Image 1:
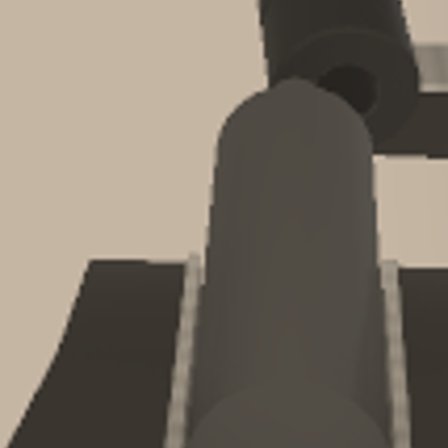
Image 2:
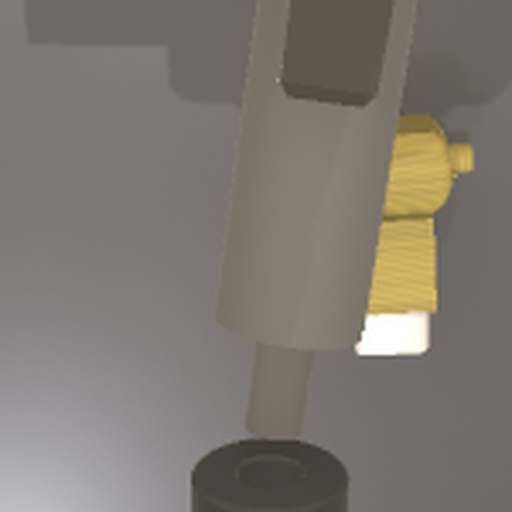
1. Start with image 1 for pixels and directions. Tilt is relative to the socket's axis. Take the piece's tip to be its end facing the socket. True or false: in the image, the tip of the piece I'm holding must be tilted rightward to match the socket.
False

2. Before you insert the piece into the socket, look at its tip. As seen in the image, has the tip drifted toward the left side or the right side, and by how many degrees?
The right side, 4 degrees

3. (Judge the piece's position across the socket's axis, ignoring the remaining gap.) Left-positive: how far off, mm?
4.5 mm

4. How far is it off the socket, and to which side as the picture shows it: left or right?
4.5 mm to the left

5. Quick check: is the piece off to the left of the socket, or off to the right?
It's off to the left.

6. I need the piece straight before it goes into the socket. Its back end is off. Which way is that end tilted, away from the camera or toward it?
Toward the camera.

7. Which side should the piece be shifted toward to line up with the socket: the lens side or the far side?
the far side

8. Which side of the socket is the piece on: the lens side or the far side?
the lens side
